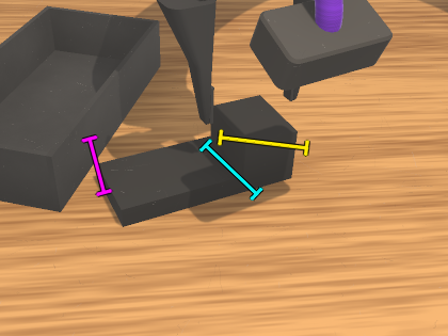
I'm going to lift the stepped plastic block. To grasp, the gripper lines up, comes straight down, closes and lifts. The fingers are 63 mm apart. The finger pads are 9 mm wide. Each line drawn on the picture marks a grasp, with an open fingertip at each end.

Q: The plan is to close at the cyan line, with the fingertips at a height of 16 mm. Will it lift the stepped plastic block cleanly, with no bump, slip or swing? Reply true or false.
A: false
